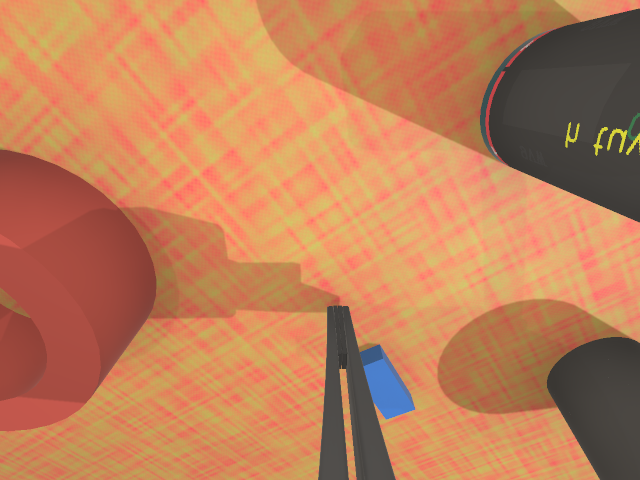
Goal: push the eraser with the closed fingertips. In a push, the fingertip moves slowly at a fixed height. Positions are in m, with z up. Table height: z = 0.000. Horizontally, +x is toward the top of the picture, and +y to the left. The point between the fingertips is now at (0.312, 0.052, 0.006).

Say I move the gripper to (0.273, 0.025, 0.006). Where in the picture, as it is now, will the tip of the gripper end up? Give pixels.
(381, 365)

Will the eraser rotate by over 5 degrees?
Yes.
